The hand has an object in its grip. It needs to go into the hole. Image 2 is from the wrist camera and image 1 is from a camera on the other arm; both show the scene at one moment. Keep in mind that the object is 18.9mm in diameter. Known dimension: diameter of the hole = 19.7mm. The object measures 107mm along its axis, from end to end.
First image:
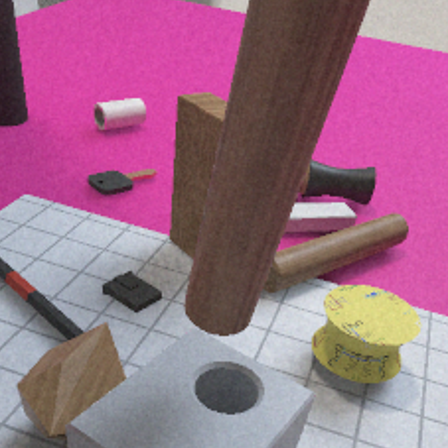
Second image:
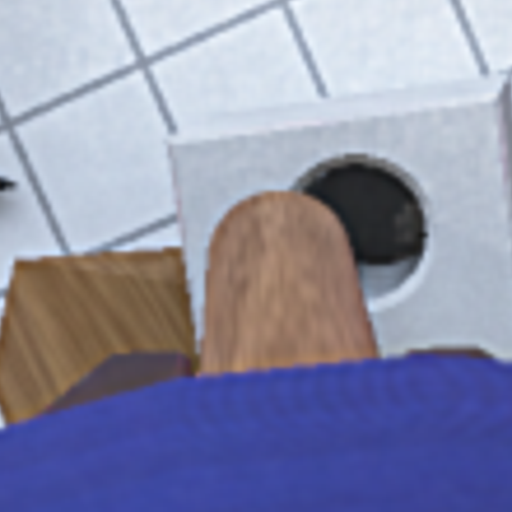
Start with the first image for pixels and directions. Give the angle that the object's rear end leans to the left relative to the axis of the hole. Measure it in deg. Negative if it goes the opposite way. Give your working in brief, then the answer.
Tip at (216, 313)
50 mm back along its center line: (267, 139)
If it were straight, that would be at (244, 121)
The difference has a component of 25.8 px to the right
At about 4.93 px/mm, that's 25.8 / 4.93 = 5.2 mm
Its rear end leans asin(5.2 / 50) = 6° that way, so its tip points to the left
Final answer: -6
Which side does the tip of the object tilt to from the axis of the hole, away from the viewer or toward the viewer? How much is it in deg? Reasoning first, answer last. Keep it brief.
If it were straight, the object would be seen about 53° from end-on
It's seen about 46° from end-on
Its rear end leans 53 - 46 = 7° toward the viewer, so its tip points away from the viewer
Final answer: Away, 7°
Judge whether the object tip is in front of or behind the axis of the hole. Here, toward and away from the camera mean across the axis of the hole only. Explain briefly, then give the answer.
Tip at (216, 313), hole at (227, 386)
Gap along the axis ≈ 22.8 mm
Pushed straight in, it lands at (208, 373)
Its miss has a component of 10.4 px away from the viewer
Scale that way ≈ 2.28 px/mm
Offset = 10.4 / 2.28 = 4.6 mm
Final answer: Behind
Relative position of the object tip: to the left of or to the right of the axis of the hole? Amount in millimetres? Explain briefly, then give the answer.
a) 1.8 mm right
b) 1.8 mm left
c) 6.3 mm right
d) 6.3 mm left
Tip at (216, 313), hole at (227, 386)
Gap along the axis ≈ 22.8 mm
Pushed straight in, it lands at (208, 373)
Its miss has a component of 20.8 px to the left
Scale that way ≈ 3.28 px/mm
Offset = 20.8 / 3.28 = 6.3 mm
Final answer: d
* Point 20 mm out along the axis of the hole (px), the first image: (236, 335)
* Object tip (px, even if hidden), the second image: (278, 259)
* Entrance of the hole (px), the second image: (356, 234)
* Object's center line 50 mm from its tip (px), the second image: (288, 348)
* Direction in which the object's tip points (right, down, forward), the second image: [-0.01, -0.26, 0.97]
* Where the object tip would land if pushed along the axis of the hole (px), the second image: (301, 234)
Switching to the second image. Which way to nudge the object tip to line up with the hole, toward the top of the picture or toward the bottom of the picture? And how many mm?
Up, 0.2 mm
